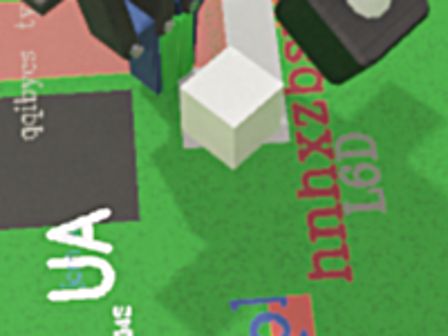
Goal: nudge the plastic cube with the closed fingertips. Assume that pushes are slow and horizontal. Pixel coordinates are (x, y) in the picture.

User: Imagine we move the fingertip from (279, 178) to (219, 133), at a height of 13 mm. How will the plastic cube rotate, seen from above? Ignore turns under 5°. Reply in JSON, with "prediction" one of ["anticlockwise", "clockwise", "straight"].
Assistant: {"prediction": "clockwise"}
